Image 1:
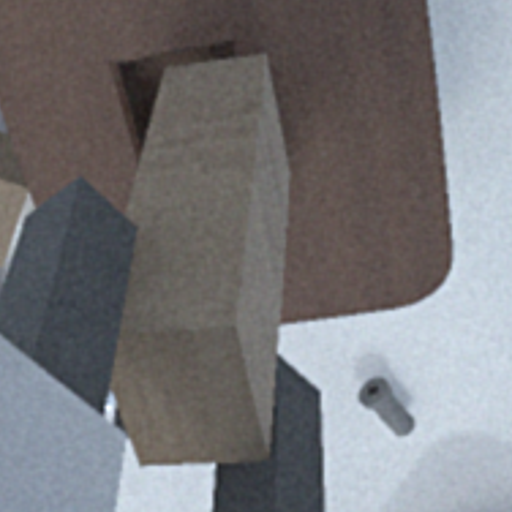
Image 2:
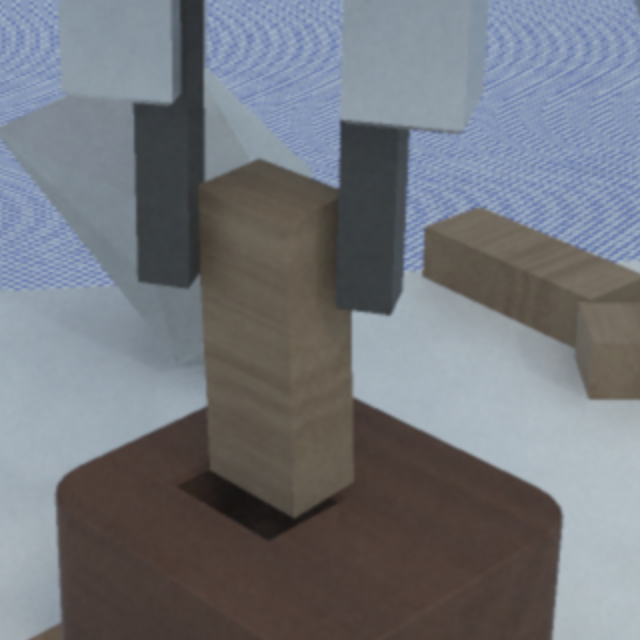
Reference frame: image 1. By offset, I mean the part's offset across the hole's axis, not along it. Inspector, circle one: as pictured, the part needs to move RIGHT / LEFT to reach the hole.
Left

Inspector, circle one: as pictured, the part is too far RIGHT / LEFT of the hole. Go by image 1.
Right

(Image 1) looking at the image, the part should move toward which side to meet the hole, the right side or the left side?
the left side

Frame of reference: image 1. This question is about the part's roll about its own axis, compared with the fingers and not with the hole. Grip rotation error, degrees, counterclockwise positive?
-30°

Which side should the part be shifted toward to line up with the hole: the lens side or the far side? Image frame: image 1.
the far side

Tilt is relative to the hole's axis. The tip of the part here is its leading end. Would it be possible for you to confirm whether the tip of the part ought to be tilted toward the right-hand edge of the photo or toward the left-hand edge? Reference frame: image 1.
It ought to be tilted toward the left-hand edge.
